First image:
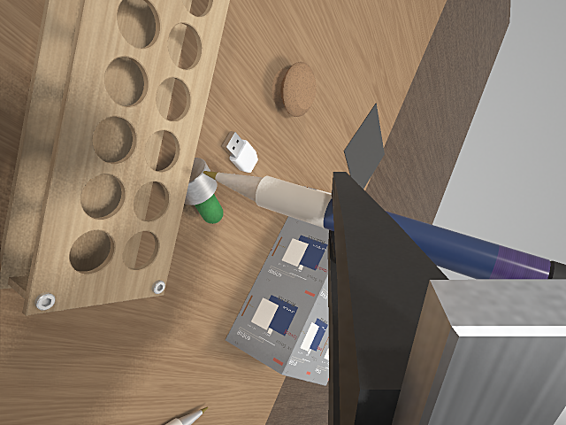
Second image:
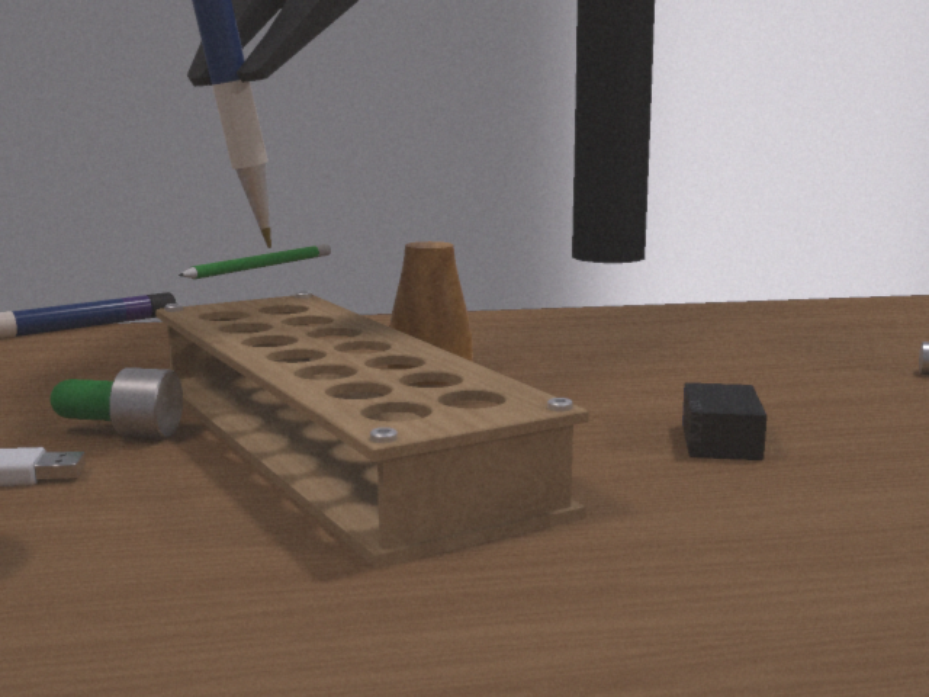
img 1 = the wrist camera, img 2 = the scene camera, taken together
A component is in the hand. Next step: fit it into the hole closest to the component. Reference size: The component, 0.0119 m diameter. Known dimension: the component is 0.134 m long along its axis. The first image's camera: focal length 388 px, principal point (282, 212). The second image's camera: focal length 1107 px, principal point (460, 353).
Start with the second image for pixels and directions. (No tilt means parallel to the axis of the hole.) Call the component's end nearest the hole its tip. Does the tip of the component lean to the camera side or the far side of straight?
It leans to the far side, by 2°.

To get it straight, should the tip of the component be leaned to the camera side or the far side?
Lean it 2° to the camera side.

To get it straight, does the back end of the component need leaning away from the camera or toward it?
Away from the camera

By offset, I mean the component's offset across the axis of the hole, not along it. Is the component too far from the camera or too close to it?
Too far from the camera, by 4 mm.

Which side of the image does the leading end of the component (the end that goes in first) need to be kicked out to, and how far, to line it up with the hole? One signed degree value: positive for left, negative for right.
11°

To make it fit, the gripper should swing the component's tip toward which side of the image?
Left

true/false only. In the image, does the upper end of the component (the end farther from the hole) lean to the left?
true

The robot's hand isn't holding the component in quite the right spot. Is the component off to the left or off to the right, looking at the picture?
It's off to the right.

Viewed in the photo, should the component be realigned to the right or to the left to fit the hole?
Left

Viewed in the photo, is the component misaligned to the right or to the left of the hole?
Right
